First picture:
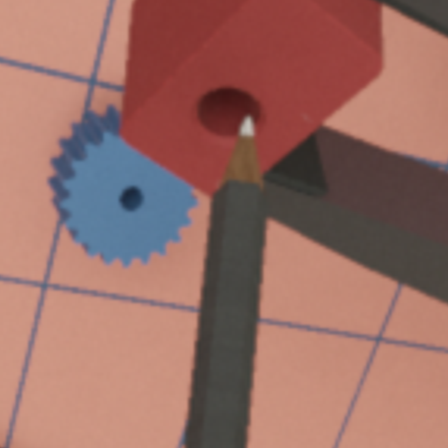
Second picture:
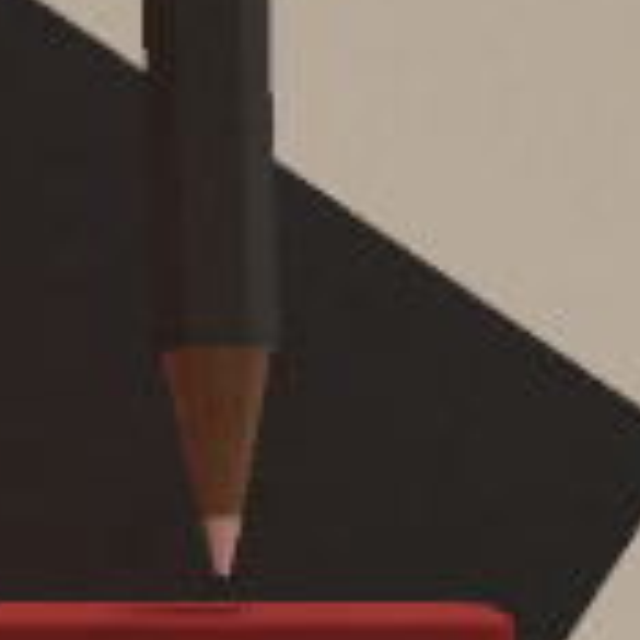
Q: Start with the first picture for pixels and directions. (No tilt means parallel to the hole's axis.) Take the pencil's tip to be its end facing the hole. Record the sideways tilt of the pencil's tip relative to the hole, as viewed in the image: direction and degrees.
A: Right, 3°
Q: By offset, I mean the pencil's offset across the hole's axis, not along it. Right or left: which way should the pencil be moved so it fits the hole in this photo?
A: left
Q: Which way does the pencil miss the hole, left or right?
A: right
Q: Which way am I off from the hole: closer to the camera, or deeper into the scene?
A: Closer to the camera.
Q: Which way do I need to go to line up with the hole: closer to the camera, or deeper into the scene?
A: Deeper into the scene.
